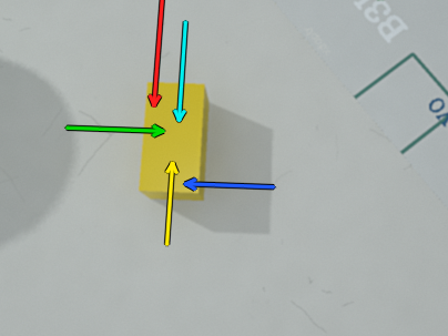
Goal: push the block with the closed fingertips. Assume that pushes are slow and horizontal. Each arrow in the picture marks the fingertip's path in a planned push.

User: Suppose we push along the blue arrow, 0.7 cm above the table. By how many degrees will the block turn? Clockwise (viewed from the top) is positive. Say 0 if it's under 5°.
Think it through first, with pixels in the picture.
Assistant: The push goes from (273, 187) to (185, 183).
In the picture, it goes mostly left.
The center of mass is at (176, 143).
The push's line passes below the center of mass.
Pushing left, below the center of mass, turns it clockwise.
Answer: 25
